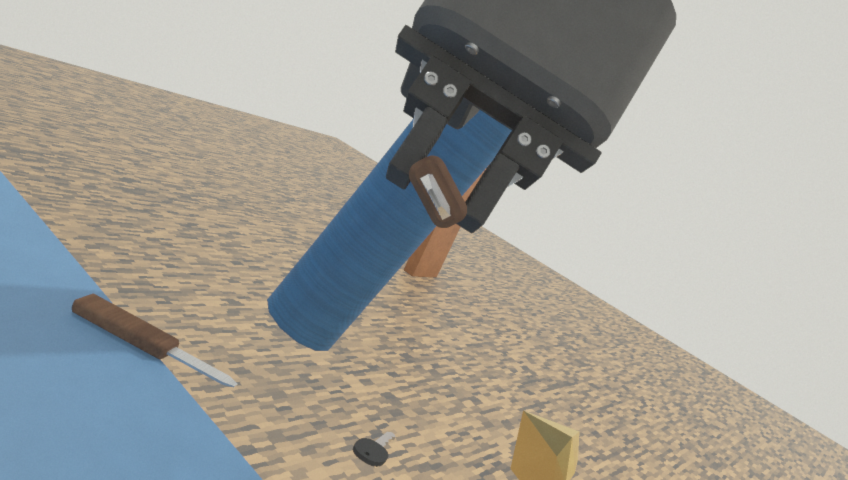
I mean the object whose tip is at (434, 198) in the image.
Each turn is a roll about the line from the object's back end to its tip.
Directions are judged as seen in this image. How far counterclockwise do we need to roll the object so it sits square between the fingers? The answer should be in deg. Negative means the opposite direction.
29
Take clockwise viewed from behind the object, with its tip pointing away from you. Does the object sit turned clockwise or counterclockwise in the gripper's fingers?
Counterclockwise
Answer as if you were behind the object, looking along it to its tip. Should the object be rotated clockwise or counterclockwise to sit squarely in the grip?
Clockwise
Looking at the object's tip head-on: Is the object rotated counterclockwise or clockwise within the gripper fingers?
Clockwise
